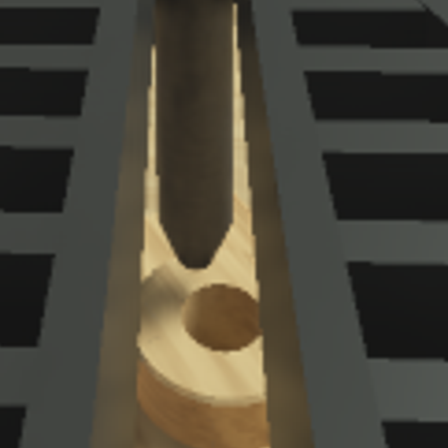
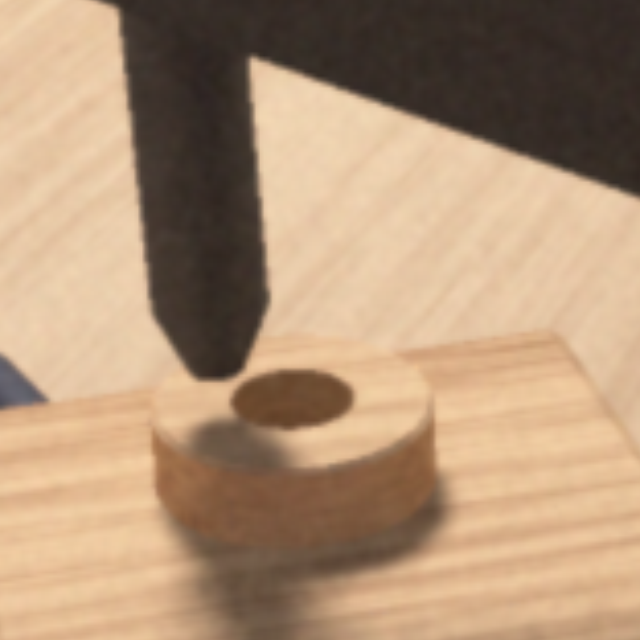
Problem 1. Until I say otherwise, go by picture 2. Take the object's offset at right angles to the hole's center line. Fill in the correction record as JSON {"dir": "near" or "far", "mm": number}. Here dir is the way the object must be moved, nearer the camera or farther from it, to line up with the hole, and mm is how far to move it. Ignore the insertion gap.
{"dir": "far", "mm": 1.0}
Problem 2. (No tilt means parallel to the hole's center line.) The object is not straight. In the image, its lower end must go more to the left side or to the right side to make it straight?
left
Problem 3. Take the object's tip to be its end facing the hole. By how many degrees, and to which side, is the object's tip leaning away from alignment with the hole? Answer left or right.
2 degrees, right
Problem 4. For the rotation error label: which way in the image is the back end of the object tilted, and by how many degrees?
Left, 2°
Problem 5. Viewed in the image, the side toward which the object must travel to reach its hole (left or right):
Right
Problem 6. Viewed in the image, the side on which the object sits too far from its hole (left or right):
Left
